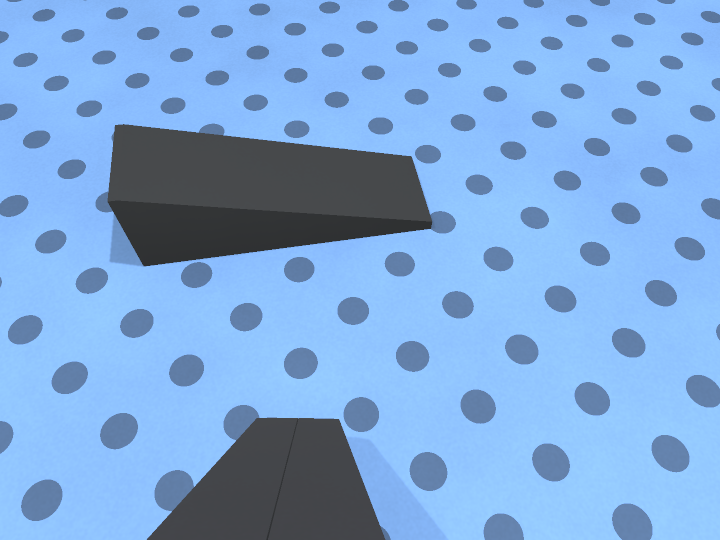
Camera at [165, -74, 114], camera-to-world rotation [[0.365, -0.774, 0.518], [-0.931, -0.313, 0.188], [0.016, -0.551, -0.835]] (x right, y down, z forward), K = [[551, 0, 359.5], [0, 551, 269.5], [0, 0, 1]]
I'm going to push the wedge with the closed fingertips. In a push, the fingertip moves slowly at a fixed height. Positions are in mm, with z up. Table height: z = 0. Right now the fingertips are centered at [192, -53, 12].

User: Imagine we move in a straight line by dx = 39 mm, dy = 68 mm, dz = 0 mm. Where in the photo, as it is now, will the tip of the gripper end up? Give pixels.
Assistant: [113, 179]

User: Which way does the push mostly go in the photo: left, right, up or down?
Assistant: up

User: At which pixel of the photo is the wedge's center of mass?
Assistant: [245, 194]

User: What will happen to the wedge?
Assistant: It slides, and turns clockwise by about 25° (seen from above).

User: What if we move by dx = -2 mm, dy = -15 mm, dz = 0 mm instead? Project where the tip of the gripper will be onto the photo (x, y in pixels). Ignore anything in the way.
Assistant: [368, 464]

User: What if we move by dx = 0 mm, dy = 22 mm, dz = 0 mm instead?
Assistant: [197, 385]

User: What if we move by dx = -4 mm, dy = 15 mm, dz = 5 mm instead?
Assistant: [208, 408]
